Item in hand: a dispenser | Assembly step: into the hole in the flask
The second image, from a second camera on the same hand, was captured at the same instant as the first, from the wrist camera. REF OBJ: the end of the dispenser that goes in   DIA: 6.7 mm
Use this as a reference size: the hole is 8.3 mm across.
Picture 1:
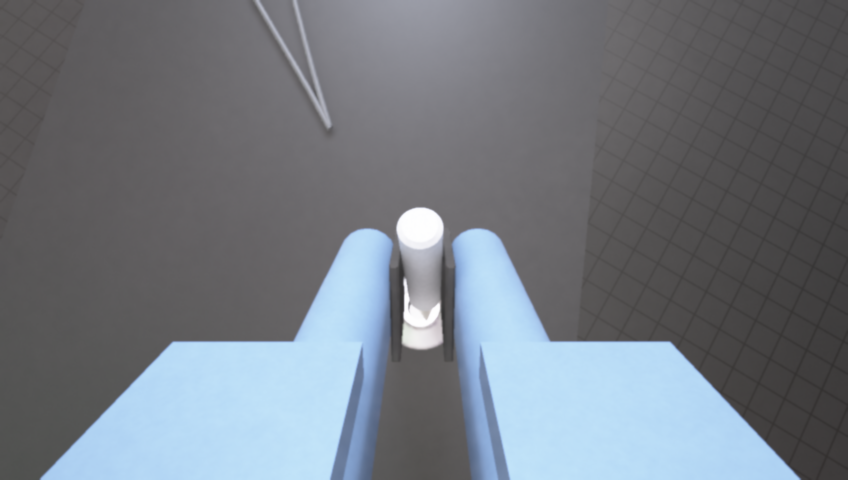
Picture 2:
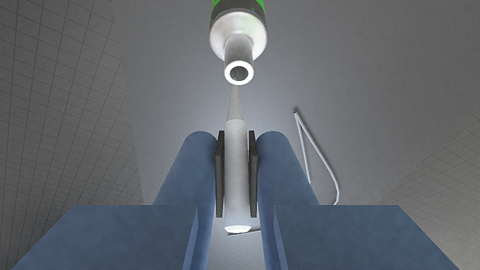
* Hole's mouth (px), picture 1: [420, 306]
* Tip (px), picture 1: [426, 318]
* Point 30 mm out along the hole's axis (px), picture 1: [418, 299]
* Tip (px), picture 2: [234, 78]
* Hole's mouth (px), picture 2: [238, 73]
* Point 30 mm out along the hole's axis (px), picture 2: [239, 123]
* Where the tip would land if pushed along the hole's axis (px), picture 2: [234, 65]
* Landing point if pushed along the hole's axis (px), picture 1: [426, 319]
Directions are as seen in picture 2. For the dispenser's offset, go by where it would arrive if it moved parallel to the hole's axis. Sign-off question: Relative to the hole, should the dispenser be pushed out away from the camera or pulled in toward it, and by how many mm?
Out away from the camera, 4.2 mm
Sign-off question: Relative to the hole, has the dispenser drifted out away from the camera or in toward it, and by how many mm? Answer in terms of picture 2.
In toward the camera, 4.2 mm
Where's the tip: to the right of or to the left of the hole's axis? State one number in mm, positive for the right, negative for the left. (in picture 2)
-2.0
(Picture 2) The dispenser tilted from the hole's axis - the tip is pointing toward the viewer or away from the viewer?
Toward
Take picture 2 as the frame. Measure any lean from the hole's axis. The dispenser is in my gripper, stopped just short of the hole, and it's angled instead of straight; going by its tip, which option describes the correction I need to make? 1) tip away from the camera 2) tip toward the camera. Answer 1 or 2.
1
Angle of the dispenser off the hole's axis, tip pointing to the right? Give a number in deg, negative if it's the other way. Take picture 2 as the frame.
-0.8
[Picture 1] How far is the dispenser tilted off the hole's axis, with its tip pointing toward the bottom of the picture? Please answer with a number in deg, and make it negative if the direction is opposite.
14.6
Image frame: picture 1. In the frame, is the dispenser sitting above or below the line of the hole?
Below
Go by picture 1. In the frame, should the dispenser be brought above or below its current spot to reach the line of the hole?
Above
